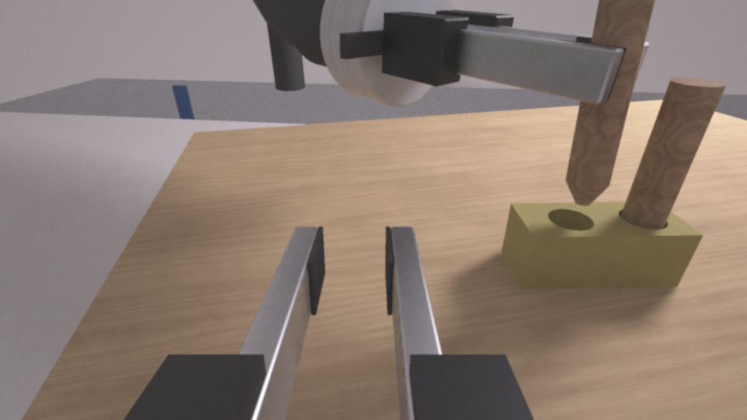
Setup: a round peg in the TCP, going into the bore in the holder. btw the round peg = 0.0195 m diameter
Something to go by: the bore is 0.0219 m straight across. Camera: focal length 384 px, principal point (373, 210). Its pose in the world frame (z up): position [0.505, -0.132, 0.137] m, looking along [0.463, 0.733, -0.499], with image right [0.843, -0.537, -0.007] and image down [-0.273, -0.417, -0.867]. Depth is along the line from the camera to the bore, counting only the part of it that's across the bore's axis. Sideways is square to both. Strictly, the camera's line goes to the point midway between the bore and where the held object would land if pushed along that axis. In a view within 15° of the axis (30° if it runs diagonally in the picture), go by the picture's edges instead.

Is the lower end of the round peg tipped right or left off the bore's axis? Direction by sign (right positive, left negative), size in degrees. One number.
4
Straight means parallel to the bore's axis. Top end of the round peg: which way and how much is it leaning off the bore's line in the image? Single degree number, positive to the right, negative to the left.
-4°
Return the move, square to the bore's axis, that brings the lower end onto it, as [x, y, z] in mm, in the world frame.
[-4.0, 1.6, 0.0]
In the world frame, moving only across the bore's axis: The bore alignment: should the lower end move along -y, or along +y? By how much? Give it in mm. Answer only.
+y, 1.6 mm
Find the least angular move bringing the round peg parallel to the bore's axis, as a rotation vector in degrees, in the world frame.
[3, 2, 0]
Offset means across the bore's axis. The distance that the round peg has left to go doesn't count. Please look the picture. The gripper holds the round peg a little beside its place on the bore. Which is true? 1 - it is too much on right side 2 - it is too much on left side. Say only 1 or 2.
1
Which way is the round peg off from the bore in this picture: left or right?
right
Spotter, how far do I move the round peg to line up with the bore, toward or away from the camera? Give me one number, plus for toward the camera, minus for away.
+2.9 mm
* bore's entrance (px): (570, 219)
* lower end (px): (582, 202)
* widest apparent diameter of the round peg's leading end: 15 px
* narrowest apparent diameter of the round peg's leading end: 6 px
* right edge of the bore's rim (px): (593, 225)
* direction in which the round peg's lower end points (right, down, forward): [0.06, 0.88, 0.47]
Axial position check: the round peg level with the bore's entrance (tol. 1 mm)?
no
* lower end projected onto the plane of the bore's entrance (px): (577, 218)
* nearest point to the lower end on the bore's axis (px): (575, 203)
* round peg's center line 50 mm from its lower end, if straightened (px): (612, 104)
